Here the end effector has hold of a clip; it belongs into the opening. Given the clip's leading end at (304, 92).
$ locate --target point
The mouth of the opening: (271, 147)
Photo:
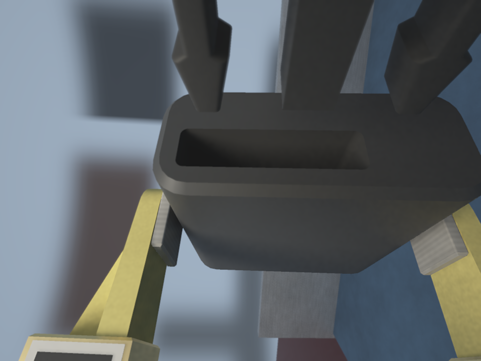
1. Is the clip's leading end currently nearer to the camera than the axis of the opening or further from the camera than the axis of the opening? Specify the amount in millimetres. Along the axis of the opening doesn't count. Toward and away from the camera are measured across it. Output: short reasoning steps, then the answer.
Leading end at (304, 92), opening at (271, 147)
Gap along the axis ≈ 12.1 mm
Pushed straight in, it lands at (292, 147)
Its miss has a component of 3.9 px further from the camera
Scale that way ≈ 4.66 px/mm
Offset = 3.9 / 4.66 = 0.8 mm
=> Further, 0.8 mm
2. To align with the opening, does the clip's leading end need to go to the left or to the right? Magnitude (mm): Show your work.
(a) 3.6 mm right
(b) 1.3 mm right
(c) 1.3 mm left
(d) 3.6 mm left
Leading end at (304, 92), opening at (271, 147)
Gap along the axis ≈ 12.1 mm
Pushed straight in, it lands at (292, 147)
Its miss has a component of 20.9 px to the right
Scale that way ≈ 5.87 px/mm
Offset = 20.9 / 5.87 = 3.6 mm
=> d
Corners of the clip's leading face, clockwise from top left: (201, 72), (406, 73), (422, 114), (195, 111)
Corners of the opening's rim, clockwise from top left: (181, 128), (362, 130), (371, 169), (174, 166)
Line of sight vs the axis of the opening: 37°
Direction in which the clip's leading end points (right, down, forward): [0.02, 0.50, 0.86]
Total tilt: 0°
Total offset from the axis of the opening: 3.6 mm
